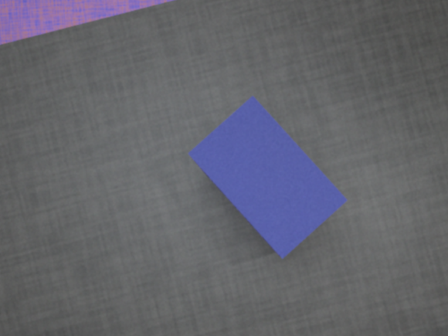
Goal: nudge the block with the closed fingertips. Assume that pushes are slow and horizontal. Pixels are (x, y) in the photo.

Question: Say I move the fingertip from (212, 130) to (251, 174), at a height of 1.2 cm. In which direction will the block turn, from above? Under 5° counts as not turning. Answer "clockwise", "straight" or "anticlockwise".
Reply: straight
